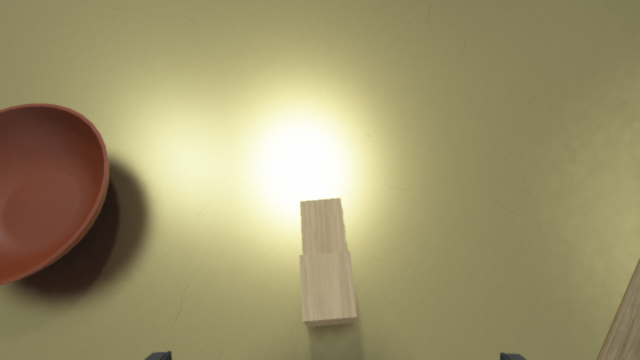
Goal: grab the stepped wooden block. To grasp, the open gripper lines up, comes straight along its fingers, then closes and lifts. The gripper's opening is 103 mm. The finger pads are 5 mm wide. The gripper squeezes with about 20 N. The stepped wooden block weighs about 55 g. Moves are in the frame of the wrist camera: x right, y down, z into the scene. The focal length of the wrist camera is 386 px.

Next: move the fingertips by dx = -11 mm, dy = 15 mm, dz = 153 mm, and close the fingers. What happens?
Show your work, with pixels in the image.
Open fingertips: [238, 280] and [383, 280]
Their height above the table: 26 mm
Way in: clear.
The fingers overlap it by 27 mm from their tips.
Width at the pads: 34 mm
Once gripped, the pads press on it head-on.
Weight: about 55 g
Center of mass: [326, 276]
The pads can hold that.
Answer: It's held firmly, and lifts cleanly.

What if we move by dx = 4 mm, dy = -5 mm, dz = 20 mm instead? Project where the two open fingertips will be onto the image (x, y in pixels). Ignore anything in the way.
[204, 318] and [486, 319]

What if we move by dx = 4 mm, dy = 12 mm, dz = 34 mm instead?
[213, 348] and [468, 349]
